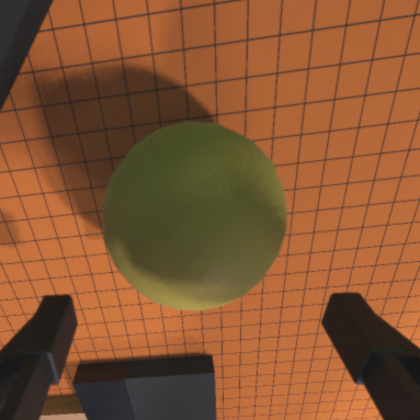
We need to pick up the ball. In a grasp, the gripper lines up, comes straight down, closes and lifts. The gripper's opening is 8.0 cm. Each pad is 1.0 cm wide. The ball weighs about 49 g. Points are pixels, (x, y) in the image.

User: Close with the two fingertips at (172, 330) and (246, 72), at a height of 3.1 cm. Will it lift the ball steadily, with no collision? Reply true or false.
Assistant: true
